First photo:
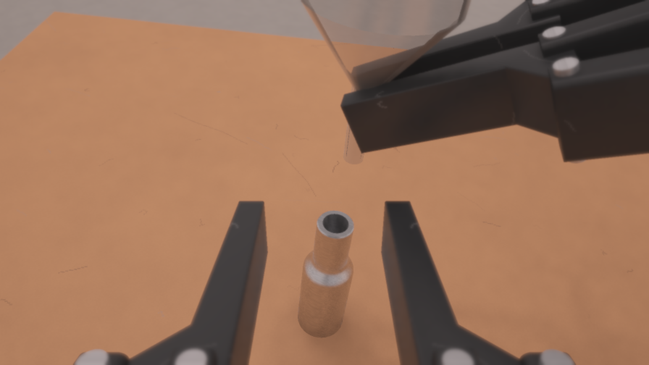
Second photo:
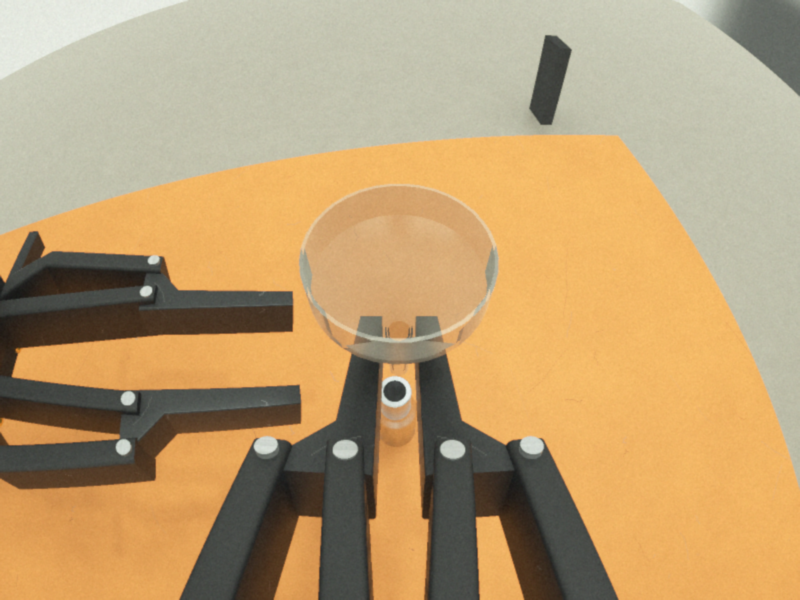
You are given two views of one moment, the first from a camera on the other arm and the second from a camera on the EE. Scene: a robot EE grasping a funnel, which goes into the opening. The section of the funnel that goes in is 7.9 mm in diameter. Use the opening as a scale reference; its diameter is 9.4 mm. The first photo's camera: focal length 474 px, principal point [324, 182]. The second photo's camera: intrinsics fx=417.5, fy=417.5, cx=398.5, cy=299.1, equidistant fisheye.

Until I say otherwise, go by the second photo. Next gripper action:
Shift the funnel 2 mm left and 2 mm away from the camera. Then push it straight in.
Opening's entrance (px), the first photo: [335, 223]
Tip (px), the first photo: [353, 157]
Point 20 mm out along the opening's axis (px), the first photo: [342, 182]
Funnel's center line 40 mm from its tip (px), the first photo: [374, 39]
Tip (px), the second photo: [398, 367]
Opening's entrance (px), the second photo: [394, 391]
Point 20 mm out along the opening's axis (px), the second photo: [394, 372]
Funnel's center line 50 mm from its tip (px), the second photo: [398, 282]
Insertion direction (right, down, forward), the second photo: [0.00, 0.53, 0.85]
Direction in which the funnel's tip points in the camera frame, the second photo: [0.00, 0.53, 0.85]
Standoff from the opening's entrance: 30 mm
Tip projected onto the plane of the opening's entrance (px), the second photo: [399, 395]
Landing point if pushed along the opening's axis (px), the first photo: [341, 221]

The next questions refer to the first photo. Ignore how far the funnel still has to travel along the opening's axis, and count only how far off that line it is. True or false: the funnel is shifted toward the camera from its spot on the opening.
False

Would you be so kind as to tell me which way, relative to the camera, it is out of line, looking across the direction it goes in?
Away from the camera
